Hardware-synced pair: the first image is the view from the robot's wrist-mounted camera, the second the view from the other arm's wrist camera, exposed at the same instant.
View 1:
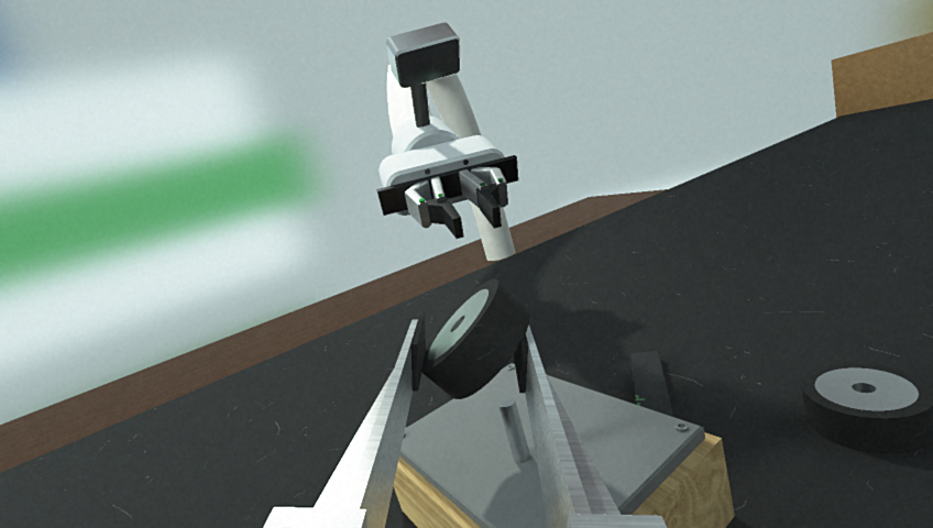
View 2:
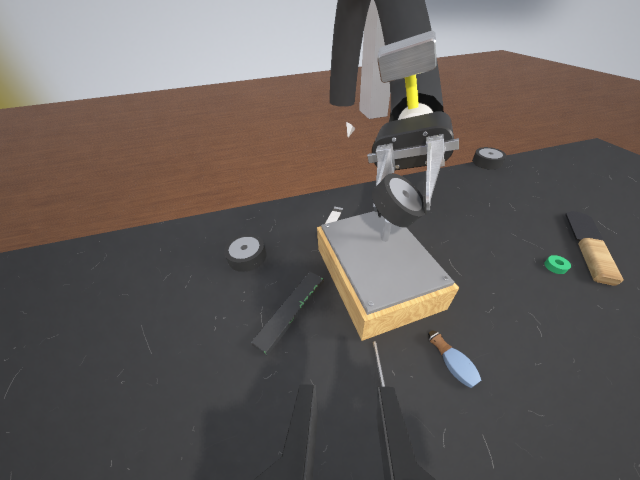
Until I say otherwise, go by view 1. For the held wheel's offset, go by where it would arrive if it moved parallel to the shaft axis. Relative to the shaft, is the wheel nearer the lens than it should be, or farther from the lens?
Farther

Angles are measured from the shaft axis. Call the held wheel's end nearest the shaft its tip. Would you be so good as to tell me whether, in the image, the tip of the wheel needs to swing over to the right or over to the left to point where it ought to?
It needs to swing 32° over to the left.

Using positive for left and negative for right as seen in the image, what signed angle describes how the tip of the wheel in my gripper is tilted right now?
-32°
